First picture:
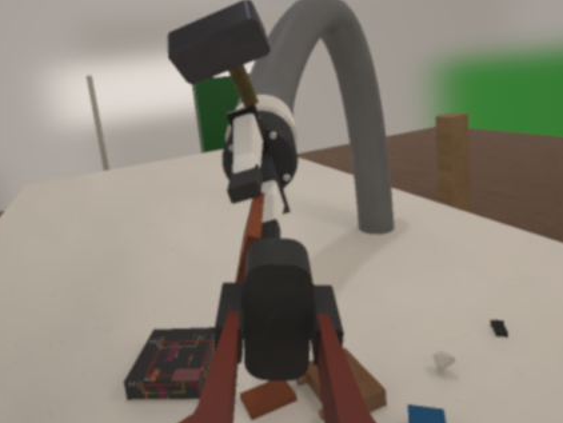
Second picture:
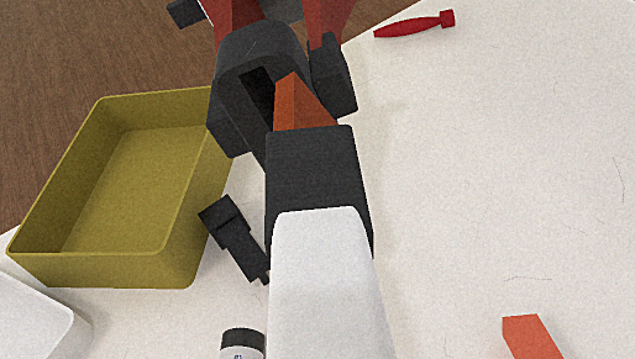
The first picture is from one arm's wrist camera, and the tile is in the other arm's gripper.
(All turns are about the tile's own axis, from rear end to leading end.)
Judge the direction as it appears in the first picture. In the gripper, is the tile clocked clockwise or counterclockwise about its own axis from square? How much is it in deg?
Clockwise, 31 degrees
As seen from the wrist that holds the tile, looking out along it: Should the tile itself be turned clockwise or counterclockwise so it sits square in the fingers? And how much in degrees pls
Clockwise, 31 degrees
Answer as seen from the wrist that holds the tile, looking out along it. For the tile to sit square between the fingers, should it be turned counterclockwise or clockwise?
Clockwise
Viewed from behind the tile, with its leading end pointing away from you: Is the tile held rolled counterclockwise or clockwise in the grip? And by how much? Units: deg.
Counterclockwise, 31 degrees
